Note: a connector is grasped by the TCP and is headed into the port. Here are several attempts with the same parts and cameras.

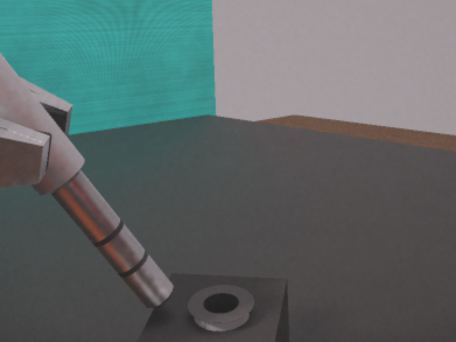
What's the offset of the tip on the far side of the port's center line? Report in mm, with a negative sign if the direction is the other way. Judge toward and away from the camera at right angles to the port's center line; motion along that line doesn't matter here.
+1.8

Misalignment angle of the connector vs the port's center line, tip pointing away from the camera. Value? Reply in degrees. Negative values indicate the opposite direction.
+1

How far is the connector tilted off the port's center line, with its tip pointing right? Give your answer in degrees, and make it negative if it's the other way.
+29

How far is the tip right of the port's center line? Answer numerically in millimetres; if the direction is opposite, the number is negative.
-10.8
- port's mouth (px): (221, 303)
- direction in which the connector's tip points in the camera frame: [0.53, 0.77, 0.35]
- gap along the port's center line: 1.2 mm

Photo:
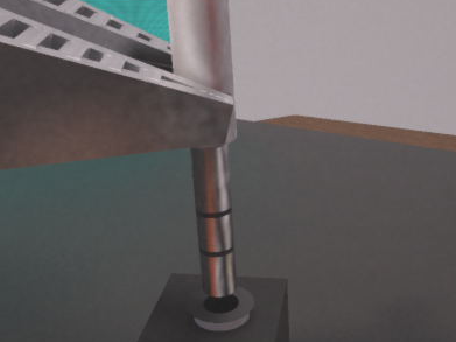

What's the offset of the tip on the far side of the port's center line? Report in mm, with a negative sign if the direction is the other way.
0.0

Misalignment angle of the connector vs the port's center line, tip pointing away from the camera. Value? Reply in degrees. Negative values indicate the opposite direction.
0

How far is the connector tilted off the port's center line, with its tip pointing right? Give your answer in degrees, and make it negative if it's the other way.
0

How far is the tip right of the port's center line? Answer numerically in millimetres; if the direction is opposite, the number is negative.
0.0
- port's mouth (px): (221, 303)
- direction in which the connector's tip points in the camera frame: [0.07, 0.94, 0.34]
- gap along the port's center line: 2.4 mm
